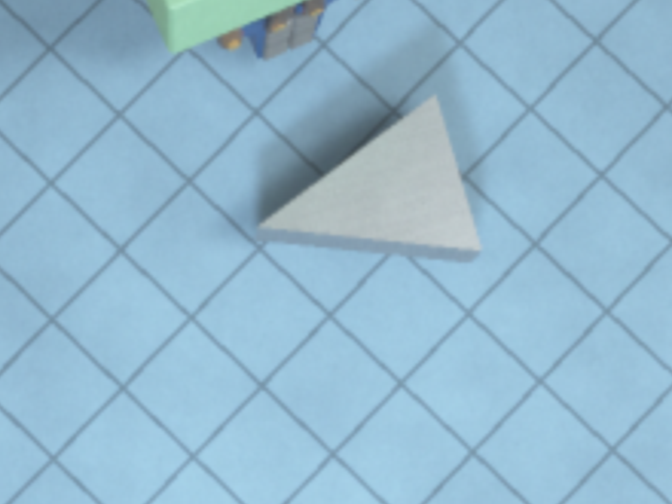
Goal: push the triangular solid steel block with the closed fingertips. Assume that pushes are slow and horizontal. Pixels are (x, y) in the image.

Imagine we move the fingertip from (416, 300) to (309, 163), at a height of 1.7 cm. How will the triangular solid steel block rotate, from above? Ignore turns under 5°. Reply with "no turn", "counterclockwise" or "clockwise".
clockwise

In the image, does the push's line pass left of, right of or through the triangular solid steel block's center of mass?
Left of it

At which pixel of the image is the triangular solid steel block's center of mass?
(388, 197)

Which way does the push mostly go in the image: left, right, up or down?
up
